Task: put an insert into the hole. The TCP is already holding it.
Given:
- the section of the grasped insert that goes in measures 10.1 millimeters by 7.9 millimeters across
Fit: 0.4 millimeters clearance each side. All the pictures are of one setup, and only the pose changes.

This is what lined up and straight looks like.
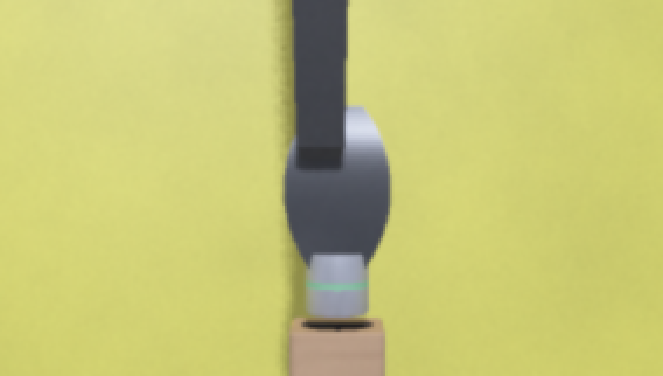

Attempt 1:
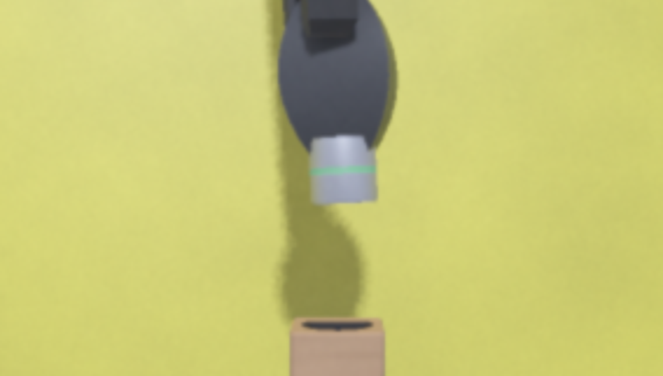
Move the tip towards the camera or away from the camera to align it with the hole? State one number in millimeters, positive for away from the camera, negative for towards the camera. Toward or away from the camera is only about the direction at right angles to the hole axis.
7.1

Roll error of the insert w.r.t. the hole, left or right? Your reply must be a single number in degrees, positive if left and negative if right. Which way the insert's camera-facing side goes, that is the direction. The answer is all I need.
11

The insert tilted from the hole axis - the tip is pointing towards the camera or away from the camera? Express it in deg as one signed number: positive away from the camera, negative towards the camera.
-3

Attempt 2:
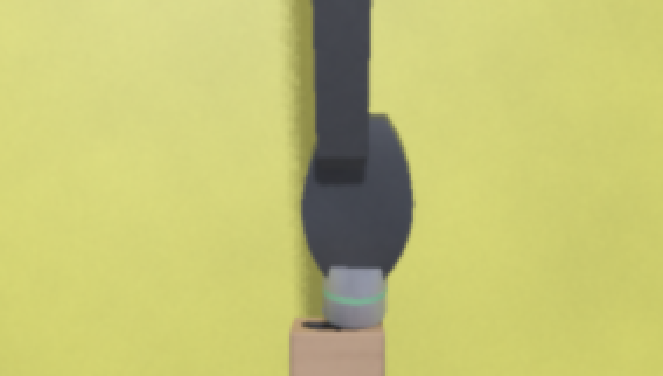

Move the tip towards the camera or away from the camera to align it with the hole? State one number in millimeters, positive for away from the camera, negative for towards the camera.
0.0

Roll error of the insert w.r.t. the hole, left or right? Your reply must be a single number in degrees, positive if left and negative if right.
1

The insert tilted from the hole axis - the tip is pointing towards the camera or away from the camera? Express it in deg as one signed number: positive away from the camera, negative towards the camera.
17

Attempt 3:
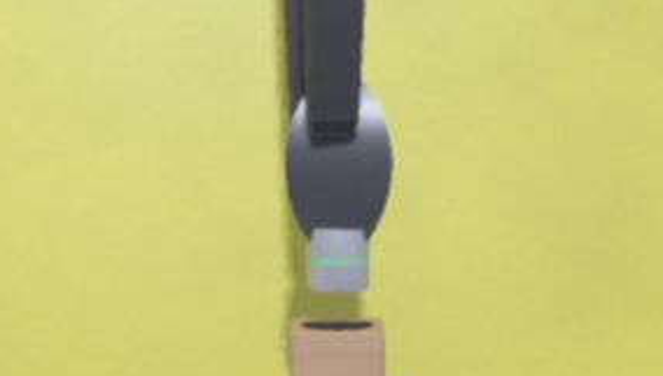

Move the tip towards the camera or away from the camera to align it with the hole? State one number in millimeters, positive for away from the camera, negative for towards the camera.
0.0

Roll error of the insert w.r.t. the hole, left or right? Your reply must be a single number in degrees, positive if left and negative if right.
0

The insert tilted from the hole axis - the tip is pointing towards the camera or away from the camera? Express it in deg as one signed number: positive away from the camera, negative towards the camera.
0

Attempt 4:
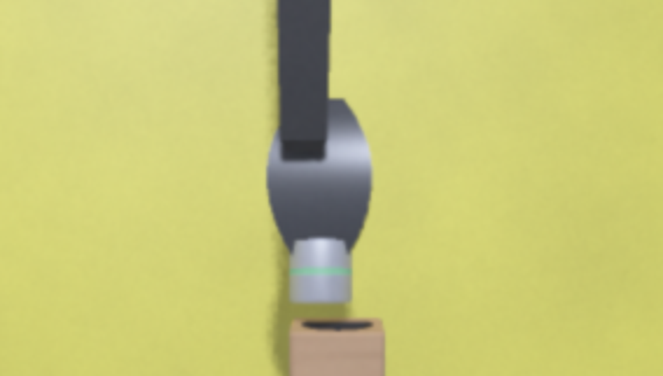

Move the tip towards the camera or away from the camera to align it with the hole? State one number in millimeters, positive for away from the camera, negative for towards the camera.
-0.2

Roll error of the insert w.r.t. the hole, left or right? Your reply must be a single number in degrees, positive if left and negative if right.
2

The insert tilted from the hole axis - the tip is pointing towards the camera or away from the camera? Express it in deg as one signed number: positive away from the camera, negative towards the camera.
-10

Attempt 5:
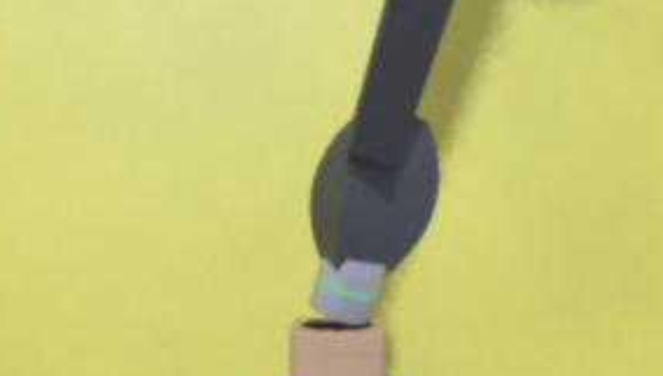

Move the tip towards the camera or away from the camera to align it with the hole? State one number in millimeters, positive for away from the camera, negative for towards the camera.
2.9

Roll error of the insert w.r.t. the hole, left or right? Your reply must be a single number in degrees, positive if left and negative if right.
-32

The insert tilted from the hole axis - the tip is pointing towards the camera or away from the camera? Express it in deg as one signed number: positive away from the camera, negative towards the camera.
8

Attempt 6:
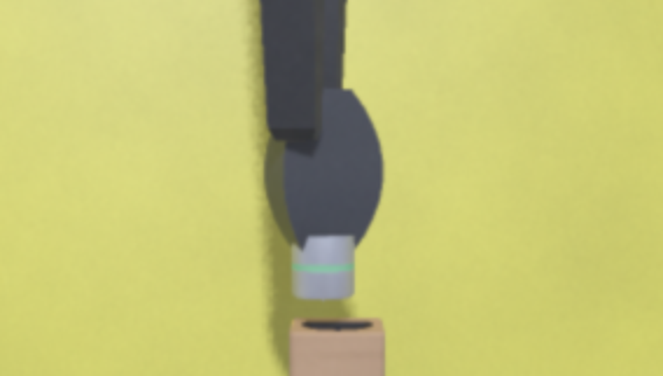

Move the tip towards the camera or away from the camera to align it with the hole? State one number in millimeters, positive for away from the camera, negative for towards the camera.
0.0

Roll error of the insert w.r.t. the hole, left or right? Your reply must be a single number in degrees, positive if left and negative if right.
-22

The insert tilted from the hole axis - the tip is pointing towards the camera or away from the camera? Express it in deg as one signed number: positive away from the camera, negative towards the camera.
0
